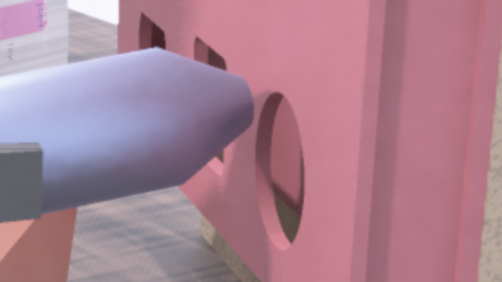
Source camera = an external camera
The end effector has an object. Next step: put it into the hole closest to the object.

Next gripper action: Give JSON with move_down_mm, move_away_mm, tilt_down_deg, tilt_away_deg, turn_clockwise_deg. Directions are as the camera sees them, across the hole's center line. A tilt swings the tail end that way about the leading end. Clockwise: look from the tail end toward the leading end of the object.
{"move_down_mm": 11.4, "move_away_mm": 0.3, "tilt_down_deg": -7, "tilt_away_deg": 5, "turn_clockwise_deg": 0}
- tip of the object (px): (243, 102)
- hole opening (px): (278, 171)
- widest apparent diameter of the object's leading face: 52 px
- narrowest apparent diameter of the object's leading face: 20 px
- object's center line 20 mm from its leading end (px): (127, 125)
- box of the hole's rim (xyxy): [255, 92, 304, 249]
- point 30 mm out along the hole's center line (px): (99, 182)
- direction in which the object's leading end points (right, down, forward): [0.94, -0.22, 0.24]
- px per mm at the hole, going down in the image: 6.2
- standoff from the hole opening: 5.6 mm
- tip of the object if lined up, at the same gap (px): (245, 173)
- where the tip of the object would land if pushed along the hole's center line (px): (276, 100)
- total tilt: 9 degrees
